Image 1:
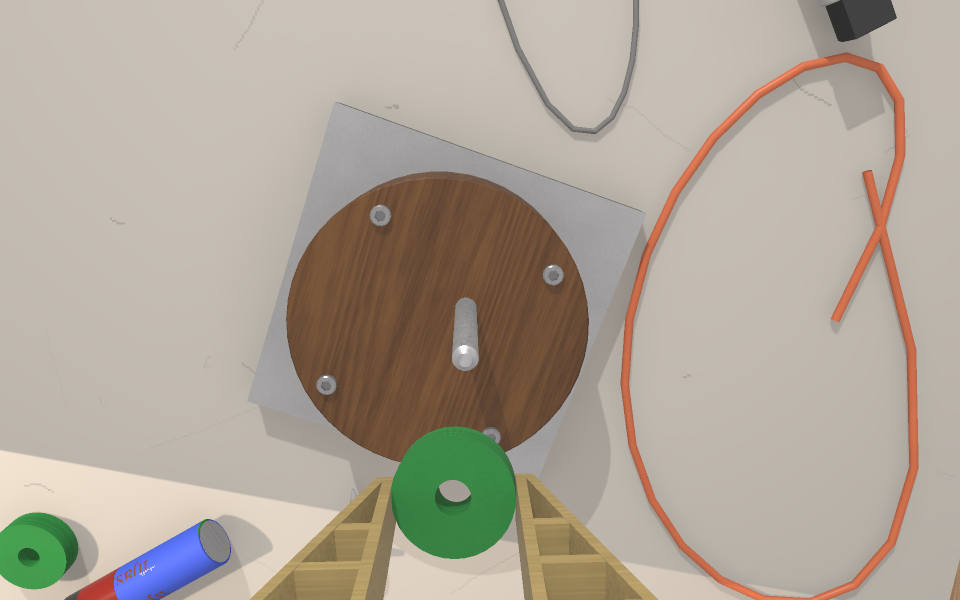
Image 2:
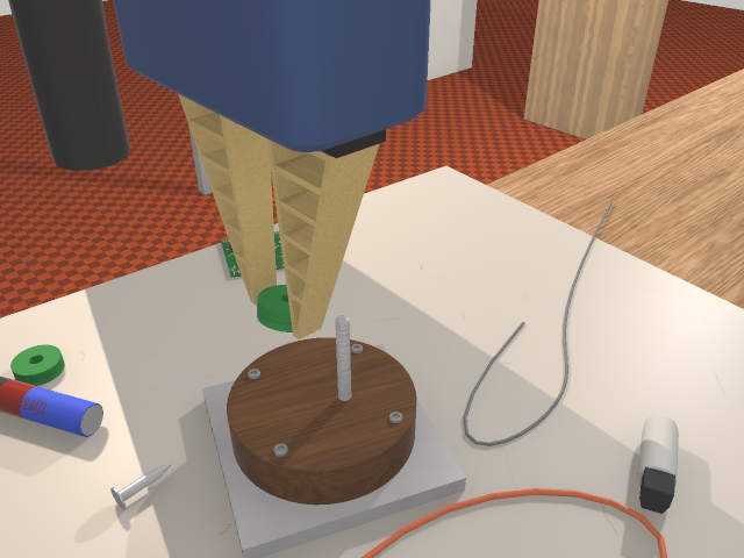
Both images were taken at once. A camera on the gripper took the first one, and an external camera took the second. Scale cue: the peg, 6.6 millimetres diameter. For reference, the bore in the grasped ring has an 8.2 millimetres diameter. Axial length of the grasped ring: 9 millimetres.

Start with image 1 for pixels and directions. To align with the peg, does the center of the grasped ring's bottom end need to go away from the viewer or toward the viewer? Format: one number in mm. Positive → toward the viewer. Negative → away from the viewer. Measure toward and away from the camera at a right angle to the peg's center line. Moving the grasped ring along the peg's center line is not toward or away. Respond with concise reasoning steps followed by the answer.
Image 1: leading end at [456, 484], peg at [465, 360]
Image 2: leading end at [289, 316], peg at [342, 317]
Let g be the gap along the axis, d the offset away from image 1's camera, and s the offset to the right in image 1
s ≈ -1.4 mm
In image 1 it looks 29.2 mm out along the axis: 0.33 g + 0.95 d + 0.01 s = 29.2
In image 2 it looks 1.0 mm out along the axis: 0.8 g - 0.35 d - 0.49 s = 1.0
Solving: g = 12.0 mm, d = 26.6 mm
Answer: 26.6
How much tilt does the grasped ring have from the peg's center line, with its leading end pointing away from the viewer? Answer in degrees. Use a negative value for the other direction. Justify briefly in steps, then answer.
If it were straight, the grasped ring would be seen about 29° from end-on
It's seen about 19° from end-on
Its tail end leans 29 - 19 = 10° toward the viewer, so its leading end points away from the viewer
Answer: 10
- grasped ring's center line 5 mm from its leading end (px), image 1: [454, 492]
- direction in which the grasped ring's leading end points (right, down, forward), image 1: [0.04, -0.07, 1.00]
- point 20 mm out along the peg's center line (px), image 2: [341, 281]
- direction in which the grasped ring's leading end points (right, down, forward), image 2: [-0.10, 0.91, 0.41]
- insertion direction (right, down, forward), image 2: [0.00, 0.83, 0.56]
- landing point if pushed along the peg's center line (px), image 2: [291, 338]
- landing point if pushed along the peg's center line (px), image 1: [456, 461]
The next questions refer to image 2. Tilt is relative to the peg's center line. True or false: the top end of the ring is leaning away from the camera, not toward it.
True
